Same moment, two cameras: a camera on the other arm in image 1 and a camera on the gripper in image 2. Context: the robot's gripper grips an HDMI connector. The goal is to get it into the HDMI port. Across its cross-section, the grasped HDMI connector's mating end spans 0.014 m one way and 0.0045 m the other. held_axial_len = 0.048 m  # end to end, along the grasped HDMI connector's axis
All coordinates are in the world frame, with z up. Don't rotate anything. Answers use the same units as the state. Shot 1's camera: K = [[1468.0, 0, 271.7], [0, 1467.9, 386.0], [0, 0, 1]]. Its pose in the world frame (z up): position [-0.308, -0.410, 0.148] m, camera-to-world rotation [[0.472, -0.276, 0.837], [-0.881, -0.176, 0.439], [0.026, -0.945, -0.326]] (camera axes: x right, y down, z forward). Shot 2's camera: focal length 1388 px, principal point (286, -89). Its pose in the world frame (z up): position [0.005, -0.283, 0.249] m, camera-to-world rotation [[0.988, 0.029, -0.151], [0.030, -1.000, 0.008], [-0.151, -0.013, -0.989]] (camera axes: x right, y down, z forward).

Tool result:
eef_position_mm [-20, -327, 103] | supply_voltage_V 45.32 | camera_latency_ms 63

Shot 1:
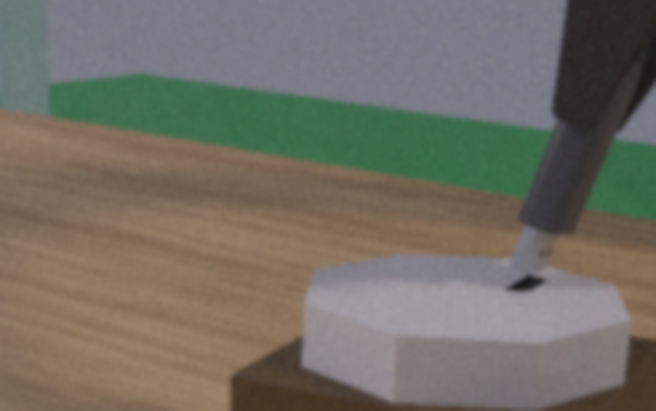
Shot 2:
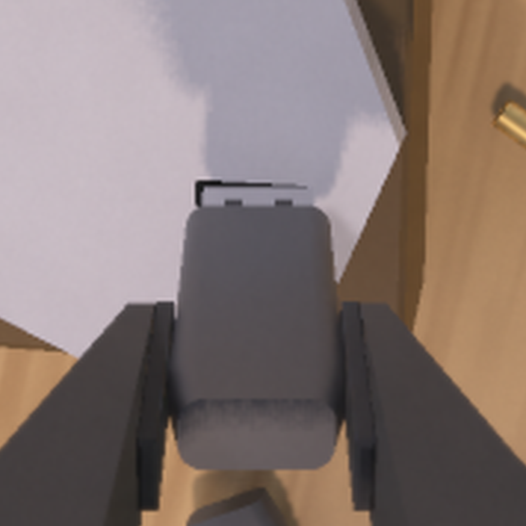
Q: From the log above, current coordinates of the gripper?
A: [-20, -327, 103]

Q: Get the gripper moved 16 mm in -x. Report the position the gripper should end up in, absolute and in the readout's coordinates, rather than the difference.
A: [-36, -327, 103]

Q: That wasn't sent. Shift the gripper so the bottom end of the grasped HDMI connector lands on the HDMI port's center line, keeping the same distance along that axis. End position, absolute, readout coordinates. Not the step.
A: [-22, -328, 103]
